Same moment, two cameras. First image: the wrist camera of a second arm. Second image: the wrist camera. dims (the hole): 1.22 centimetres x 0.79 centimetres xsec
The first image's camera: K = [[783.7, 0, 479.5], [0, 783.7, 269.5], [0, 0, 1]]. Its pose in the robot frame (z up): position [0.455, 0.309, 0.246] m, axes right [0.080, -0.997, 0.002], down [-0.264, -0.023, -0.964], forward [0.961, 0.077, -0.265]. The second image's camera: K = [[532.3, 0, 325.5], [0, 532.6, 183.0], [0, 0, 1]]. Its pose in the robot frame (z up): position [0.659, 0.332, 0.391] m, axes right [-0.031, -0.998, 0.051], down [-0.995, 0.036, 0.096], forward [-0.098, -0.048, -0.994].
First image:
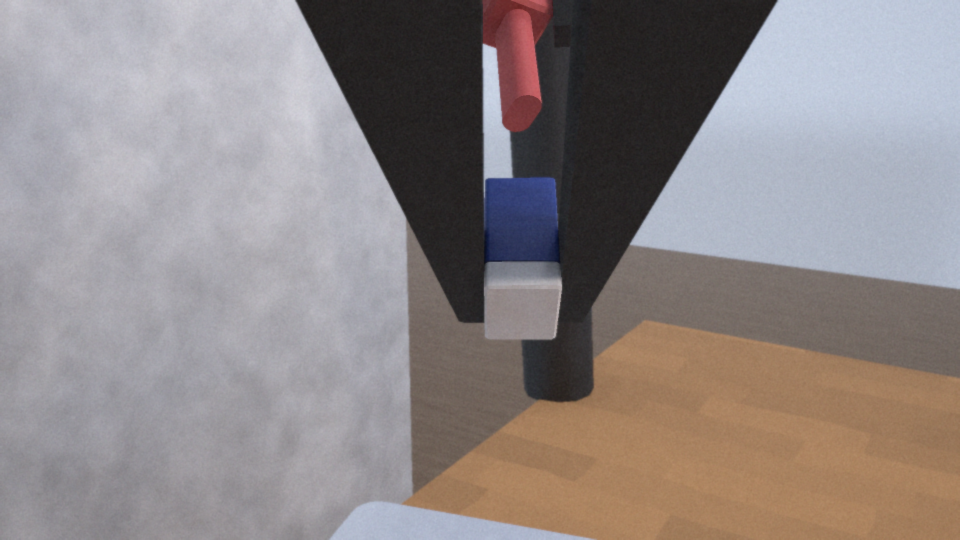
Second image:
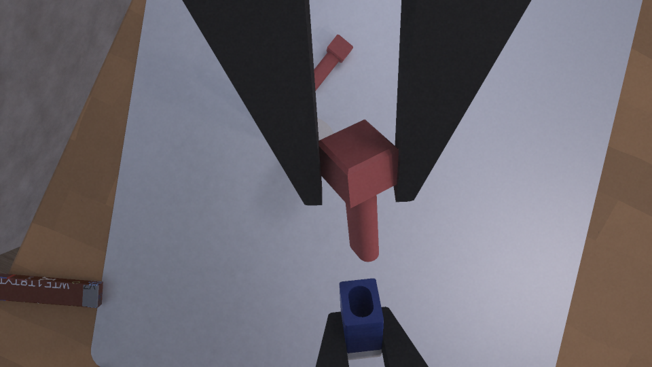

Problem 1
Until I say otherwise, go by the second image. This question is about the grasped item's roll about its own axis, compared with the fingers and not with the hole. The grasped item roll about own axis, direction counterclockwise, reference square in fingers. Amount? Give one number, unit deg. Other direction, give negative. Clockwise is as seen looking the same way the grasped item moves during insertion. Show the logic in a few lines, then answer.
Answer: Across its leading end, its midline runs from (355, 253) to (372, 243)
Square in the fingers, that would run from (353, 249) to (374, 247)
So it's rolled about 30° counterclockwise
Final answer: 30

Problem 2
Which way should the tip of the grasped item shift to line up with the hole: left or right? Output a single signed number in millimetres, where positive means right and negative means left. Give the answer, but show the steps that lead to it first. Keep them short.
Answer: Leading end at (364, 248), hole at (360, 301)
Gap along the axis ≈ 26.8 mm
Pushed straight in, it lands at (363, 297)
Its miss has a component of 3.0 px right
Scale that way ≈ 2.99 px/mm
Offset = 3.0 / 2.99 = 1.0 mm
Final answer: -1.0

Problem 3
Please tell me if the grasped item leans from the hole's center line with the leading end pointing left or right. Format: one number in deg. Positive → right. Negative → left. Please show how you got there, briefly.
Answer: Leading end at (364, 248)
30 mm back along its center line: (359, 177)
If it were straight, that would be at (364, 177)
The difference has a component of 5.6 px left
At about 3.84 px/mm, that's 5.6 / 3.84 = 1.5 mm
Its rear end leans asin(1.5 / 30) = 3° that way, so its leading end points right
Final answer: 3

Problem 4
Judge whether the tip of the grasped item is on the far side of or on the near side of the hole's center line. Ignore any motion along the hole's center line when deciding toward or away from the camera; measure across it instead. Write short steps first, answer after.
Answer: The second image: leading end at (364, 248), hole at (360, 301)
The first image: leading end at (521, 113), hole at (518, 208)
Let g be the gap along the axis, d the offset away from the second image's camera, and s the offset to the right in the second image
s ≈ 1.0 mm
In the second image it looks 15.5 mm out along the axis: 0.54 g + 0.84 d = 15.5
In the first image it looks 19.8 mm out along the axis: 0.77 g - 0.64 d + 0.07 s = 19.8
Solving: g = 26.7 mm, d = 1.3 mm
Final answer: far side

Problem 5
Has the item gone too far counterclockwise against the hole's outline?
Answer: Yes
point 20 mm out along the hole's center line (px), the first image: (516, 133)
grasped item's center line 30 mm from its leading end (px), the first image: (512, 24)
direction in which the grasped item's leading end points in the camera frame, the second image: [0.10, 0.70, 0.71]
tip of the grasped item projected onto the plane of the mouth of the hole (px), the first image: (524, 212)

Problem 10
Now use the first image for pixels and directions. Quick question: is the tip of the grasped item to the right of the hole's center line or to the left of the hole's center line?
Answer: right

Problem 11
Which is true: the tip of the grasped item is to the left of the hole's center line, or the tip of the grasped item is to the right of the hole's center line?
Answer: right
